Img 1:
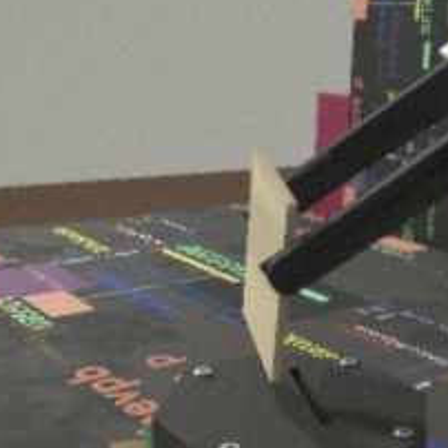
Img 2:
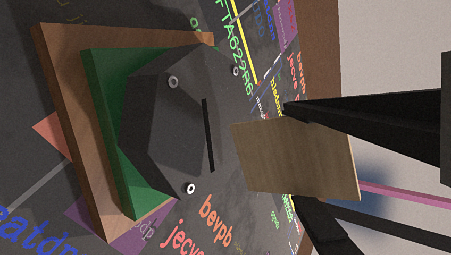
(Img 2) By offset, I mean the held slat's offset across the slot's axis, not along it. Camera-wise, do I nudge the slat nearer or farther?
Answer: nearer
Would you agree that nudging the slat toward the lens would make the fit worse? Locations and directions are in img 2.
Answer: No
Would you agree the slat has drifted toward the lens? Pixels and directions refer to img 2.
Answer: No
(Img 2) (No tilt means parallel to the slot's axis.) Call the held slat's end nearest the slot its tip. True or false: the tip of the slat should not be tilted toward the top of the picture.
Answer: False
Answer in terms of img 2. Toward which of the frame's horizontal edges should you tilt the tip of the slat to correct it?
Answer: Toward the top edge
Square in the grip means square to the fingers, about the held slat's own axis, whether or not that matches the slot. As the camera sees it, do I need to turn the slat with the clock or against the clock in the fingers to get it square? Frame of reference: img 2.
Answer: with
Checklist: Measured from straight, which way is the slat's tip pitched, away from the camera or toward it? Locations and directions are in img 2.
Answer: The tip is pitched 6° away from the camera.
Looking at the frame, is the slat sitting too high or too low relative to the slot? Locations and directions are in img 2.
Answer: Too low
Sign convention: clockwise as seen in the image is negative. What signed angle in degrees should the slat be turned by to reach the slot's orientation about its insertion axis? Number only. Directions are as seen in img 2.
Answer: -2
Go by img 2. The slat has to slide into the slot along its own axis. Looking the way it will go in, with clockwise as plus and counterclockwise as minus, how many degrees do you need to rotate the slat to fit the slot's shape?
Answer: +2°
